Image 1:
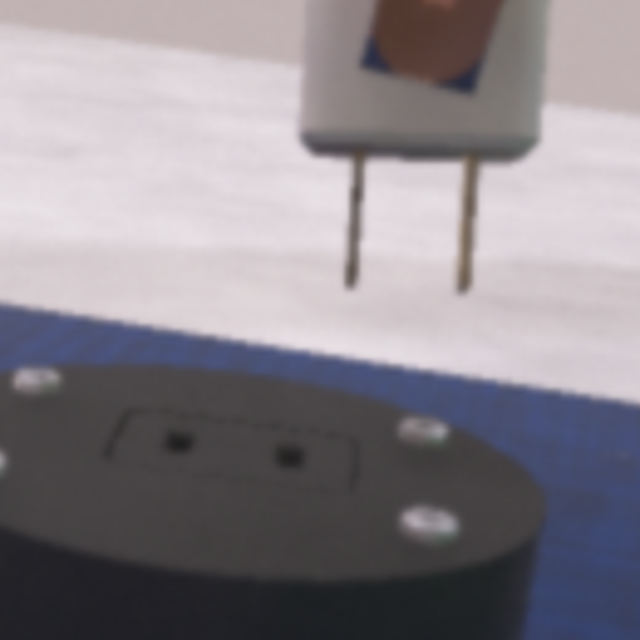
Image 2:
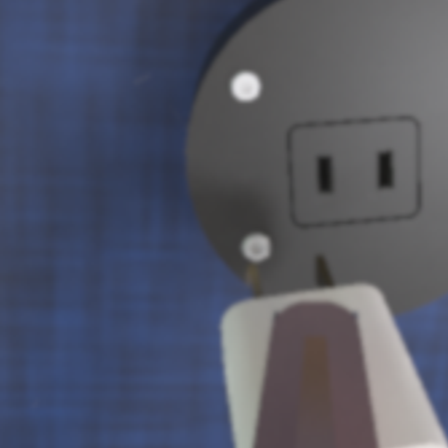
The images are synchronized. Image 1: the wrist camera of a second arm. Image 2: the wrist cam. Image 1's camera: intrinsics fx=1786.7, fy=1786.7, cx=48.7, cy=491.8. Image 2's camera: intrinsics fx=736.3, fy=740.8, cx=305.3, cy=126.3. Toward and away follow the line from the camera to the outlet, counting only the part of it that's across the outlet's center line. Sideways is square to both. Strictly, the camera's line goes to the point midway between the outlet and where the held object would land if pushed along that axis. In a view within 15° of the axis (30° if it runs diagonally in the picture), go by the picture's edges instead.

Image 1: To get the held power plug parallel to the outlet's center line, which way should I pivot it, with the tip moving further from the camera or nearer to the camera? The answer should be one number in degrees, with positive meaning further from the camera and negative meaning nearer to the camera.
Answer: 14
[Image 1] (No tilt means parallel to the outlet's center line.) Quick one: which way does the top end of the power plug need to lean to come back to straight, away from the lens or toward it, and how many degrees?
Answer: Toward the lens, 14°
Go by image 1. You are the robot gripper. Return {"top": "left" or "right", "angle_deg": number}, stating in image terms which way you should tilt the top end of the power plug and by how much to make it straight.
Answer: {"top": "right", "angle_deg": 4}
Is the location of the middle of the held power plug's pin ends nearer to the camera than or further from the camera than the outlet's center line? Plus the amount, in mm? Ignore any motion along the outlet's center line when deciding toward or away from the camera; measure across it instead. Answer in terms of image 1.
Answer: 12.4 mm further
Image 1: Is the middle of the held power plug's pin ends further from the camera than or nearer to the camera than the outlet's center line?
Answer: Further
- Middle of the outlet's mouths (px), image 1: (234, 448)
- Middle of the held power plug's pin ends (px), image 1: (406, 290)
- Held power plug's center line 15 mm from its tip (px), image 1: (415, 160)
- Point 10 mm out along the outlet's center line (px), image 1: (245, 364)
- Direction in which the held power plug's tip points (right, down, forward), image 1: [-0.05, 1.00, 0.08]
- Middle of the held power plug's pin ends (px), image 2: (285, 271)
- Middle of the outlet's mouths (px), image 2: (355, 172)
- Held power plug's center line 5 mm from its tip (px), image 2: (290, 289)
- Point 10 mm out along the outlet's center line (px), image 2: (364, 187)
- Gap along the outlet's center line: 17.9 mm
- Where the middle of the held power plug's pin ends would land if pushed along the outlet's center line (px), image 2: (278, 236)
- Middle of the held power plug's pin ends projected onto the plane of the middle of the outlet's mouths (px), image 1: (383, 437)
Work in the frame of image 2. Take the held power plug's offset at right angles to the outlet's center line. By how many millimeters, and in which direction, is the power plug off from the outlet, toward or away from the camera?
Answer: 6.6 mm away from the camera
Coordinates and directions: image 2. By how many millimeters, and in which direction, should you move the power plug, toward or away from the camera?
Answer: 6.6 mm toward the camera
